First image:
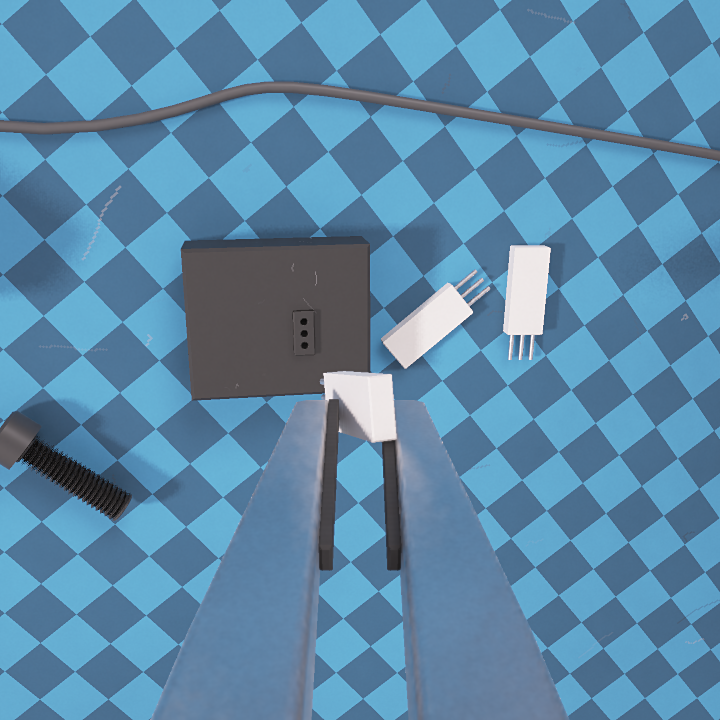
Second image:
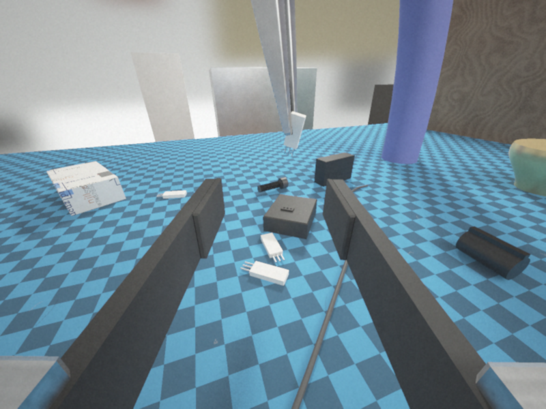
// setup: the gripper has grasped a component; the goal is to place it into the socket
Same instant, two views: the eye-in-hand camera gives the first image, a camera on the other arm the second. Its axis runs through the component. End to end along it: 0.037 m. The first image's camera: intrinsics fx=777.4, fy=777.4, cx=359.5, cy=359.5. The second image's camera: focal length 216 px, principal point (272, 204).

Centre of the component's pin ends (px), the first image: (324, 397)
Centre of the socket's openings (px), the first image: (304, 333)
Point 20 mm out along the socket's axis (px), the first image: (310, 353)
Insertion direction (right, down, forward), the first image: [-0.15, -0.28, 0.95]
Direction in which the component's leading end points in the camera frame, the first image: [-0.32, -0.01, 0.95]
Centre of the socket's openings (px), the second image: (287, 208)
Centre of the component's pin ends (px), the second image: (288, 155)
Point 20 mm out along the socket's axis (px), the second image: (287, 190)
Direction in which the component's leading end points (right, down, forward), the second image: [-0.17, 0.70, 0.69]
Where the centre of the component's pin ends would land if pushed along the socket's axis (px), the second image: (287, 208)
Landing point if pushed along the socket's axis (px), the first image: (304, 334)
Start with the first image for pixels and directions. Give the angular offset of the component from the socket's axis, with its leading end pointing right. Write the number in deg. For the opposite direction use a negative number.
-15
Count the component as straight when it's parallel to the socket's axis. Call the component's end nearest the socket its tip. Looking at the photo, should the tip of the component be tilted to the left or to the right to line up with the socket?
To the right.
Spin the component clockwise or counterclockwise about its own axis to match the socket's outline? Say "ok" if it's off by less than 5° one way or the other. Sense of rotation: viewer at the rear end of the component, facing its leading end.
ok
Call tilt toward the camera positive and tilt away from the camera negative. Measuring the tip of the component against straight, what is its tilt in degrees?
-12°
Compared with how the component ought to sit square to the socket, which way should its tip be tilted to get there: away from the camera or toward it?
Toward it
